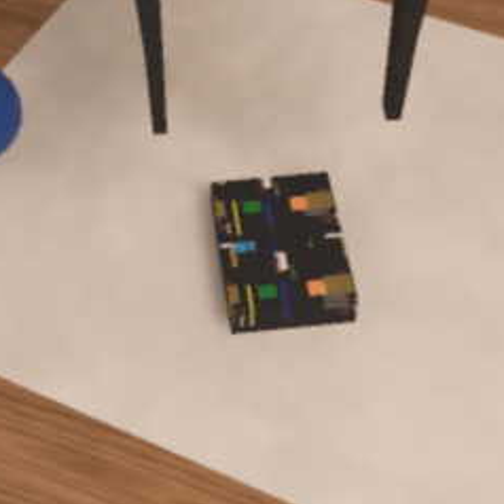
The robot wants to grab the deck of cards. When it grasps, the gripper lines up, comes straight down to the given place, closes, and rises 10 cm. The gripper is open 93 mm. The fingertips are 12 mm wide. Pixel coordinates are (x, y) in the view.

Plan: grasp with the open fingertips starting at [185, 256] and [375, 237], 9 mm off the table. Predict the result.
It's held firmly, and lifts cleanly.
